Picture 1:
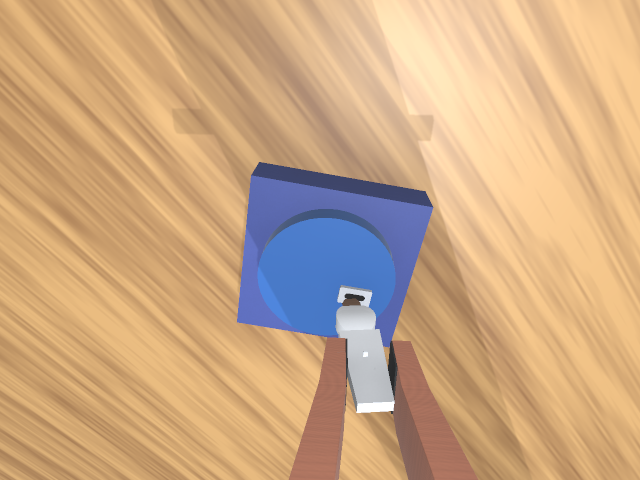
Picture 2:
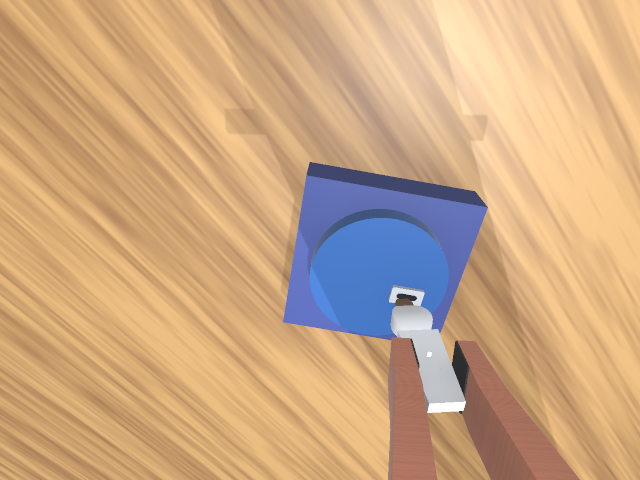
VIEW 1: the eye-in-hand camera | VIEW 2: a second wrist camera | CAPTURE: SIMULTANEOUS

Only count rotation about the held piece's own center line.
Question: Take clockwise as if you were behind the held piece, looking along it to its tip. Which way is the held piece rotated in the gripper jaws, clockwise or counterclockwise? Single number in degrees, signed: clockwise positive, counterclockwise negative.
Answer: 0

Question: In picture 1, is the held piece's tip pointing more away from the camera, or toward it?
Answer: Away
